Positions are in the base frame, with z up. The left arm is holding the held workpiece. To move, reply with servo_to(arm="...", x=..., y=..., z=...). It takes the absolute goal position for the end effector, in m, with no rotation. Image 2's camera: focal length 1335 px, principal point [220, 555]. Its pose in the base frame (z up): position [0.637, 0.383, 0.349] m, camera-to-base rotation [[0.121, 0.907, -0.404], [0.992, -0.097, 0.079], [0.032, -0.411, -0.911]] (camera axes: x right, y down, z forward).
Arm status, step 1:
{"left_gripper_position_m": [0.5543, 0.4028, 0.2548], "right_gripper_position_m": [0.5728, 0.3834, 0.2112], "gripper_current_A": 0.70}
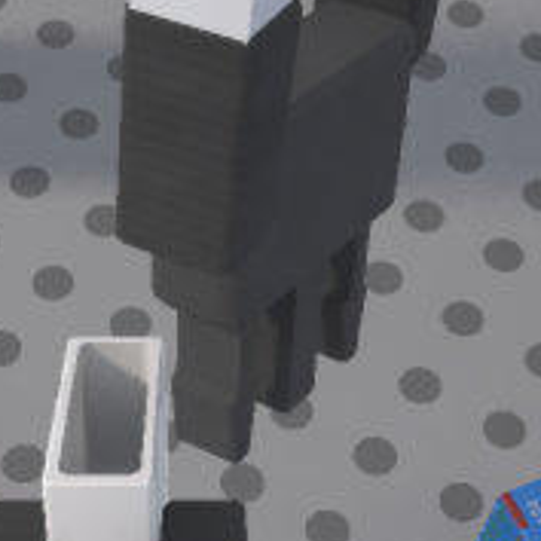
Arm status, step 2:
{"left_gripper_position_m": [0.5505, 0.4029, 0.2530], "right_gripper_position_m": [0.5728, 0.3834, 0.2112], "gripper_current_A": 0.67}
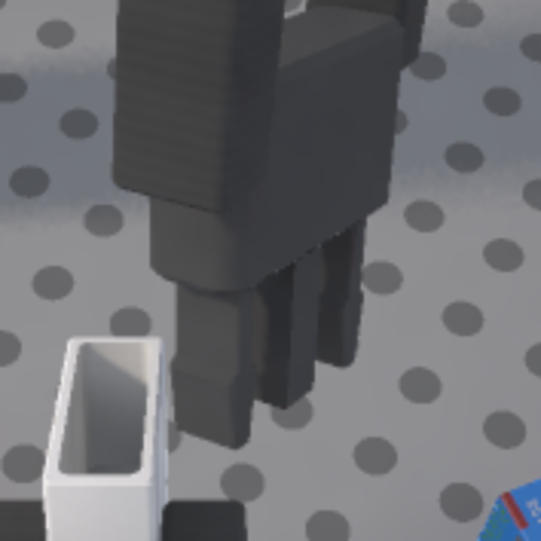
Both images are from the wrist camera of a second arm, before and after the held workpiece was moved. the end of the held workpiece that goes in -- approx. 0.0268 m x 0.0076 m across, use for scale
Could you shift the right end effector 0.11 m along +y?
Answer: servo_to(arm="right", x=0.5728, y=0.4934, z=0.2112)
